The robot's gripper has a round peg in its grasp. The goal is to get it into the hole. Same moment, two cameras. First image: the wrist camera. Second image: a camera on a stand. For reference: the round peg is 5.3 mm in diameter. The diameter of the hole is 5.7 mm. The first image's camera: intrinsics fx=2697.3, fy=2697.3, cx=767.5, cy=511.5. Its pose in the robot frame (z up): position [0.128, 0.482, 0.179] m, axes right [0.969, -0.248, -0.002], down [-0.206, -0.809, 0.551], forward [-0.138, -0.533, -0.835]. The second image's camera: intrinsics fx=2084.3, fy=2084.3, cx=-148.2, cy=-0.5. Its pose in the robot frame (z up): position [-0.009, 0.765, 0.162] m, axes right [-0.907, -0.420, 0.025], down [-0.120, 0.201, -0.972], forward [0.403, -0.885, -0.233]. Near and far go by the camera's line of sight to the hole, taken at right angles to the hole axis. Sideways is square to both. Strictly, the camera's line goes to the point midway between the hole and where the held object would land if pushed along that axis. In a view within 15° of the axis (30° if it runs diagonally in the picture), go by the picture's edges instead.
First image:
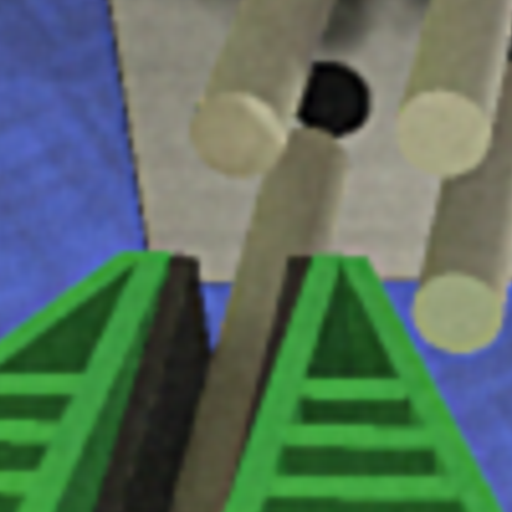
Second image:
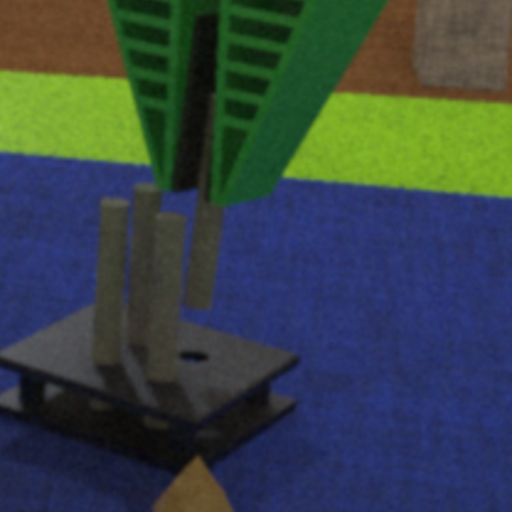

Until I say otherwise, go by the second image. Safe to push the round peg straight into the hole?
No. Tilt the round peg's rear end 4° to the left and 6° nearer to the camera, pivoting on its tip. Then push it straight in.
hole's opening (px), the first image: (330, 99)
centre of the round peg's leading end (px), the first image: (309, 162)
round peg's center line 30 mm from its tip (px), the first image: (234, 455)
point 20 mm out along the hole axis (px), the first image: (285, 237)
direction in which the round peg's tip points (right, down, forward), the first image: [0.01, -0.65, 0.76]
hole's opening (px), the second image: (193, 356)
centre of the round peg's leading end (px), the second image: (196, 306)
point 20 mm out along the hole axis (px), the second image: (200, 253)
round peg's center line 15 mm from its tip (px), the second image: (207, 226)
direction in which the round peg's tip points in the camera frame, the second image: [-0.11, 0.98, 0.14]
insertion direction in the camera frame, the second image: [-0.03, 0.97, 0.23]
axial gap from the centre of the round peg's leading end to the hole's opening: 10 mm
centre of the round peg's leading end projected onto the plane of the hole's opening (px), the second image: (193, 356)
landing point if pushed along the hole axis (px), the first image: (330, 98)

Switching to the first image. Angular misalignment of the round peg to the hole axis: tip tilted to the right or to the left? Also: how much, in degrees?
left, 2°
